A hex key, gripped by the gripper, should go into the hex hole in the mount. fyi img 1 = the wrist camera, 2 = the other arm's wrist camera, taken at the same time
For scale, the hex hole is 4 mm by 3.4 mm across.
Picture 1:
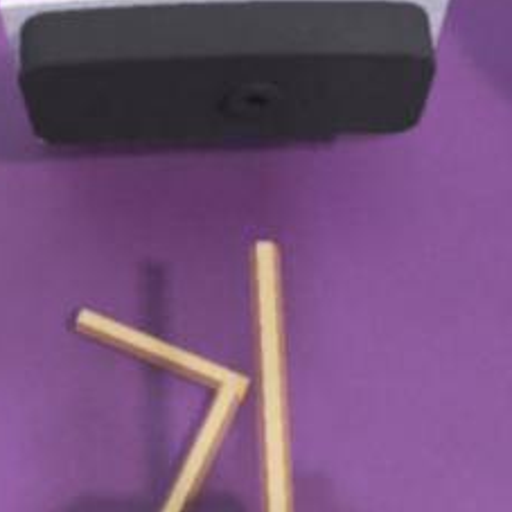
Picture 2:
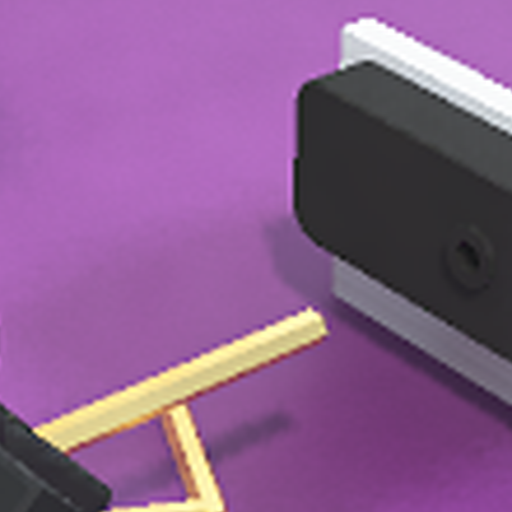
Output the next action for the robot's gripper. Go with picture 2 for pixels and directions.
It's lined up and straight, so slide it straight in.
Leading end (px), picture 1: (263, 246)
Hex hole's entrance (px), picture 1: (254, 102)
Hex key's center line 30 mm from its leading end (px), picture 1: (275, 484)
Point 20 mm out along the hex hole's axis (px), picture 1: (263, 237)
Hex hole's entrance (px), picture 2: (467, 258)
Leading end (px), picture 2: (317, 325)
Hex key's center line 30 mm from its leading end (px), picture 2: (80, 429)
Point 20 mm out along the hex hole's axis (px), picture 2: (325, 320)
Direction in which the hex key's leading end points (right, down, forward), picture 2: [0.76, -0.40, 0.50]
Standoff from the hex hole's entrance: 21 mm
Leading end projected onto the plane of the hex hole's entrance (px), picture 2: (467, 259)
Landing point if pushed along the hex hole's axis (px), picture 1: (255, 103)
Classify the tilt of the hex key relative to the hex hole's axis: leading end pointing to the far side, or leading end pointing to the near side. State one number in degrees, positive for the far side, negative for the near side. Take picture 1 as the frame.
0.0
